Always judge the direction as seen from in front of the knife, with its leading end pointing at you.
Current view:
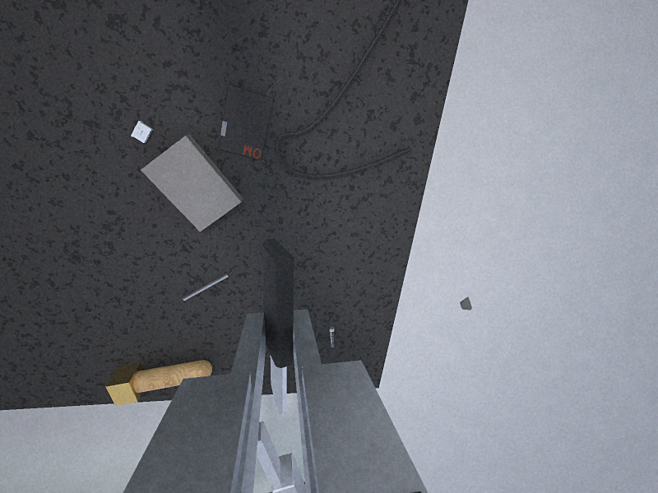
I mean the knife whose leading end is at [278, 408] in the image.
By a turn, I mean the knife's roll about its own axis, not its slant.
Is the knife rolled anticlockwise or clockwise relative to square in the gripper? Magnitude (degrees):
Clockwise, 18°
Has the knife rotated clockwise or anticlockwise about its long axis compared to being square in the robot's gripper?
Clockwise
